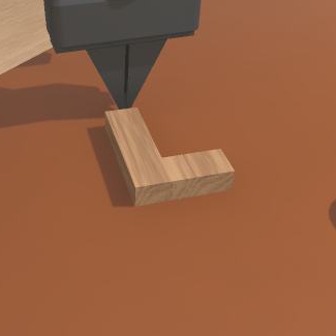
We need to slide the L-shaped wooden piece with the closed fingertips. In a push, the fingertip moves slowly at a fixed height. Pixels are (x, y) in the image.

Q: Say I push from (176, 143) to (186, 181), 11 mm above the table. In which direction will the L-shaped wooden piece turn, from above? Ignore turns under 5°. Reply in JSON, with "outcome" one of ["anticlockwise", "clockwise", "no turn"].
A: {"outcome": "clockwise"}

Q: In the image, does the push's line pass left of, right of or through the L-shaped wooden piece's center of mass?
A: Right of it

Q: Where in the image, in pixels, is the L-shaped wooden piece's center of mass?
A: (154, 159)

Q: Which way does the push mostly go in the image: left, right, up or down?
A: down
